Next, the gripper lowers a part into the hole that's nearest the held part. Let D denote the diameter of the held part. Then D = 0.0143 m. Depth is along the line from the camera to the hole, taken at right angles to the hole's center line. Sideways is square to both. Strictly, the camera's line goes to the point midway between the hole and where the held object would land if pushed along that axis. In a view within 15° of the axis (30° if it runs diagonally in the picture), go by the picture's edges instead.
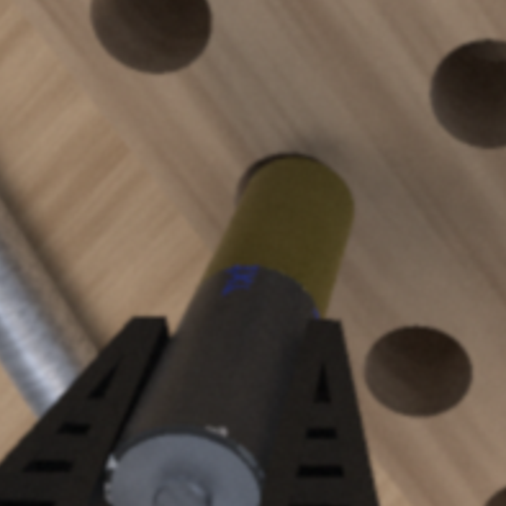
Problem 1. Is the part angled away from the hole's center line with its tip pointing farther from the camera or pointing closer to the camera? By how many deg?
0°
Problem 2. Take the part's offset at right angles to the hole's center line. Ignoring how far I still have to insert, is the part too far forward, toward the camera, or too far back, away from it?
It's too far forward.
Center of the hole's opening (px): [291, 204]
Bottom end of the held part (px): [299, 206]
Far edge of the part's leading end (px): [281, 251]
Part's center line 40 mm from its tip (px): [216, 417]
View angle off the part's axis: 31°
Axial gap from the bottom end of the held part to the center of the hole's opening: 7.4 mm
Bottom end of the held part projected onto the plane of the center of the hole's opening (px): [310, 179]
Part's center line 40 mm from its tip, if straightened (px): [216, 417]
